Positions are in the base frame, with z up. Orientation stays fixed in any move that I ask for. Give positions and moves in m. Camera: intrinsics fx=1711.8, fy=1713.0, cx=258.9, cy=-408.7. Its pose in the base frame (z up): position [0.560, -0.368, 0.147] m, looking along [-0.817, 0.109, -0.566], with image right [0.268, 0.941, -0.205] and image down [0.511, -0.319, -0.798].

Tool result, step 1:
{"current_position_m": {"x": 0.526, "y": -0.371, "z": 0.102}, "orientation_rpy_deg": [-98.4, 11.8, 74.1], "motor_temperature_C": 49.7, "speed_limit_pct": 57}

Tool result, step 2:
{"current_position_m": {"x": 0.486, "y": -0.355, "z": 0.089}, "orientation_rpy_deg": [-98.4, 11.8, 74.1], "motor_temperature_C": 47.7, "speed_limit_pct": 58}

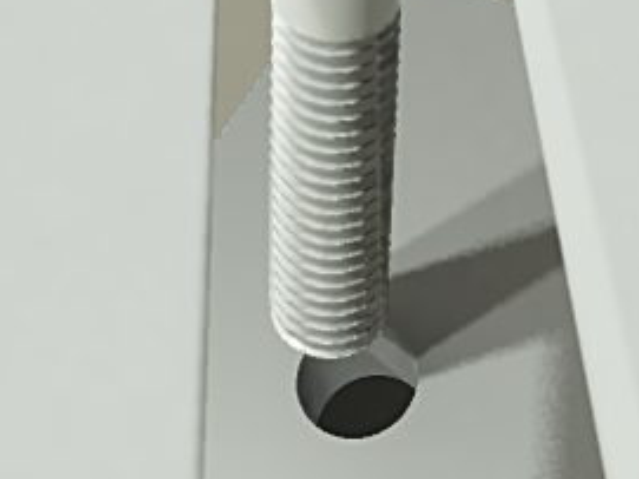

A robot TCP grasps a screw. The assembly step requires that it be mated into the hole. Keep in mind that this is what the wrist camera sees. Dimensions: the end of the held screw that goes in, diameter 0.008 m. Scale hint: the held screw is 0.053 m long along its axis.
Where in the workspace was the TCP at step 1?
{"x": 0.526, "y": -0.371, "z": 0.102}
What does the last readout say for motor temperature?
47.7 C
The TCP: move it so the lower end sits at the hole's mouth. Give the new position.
{"x": 0.489, "y": -0.355, "z": 0.085}
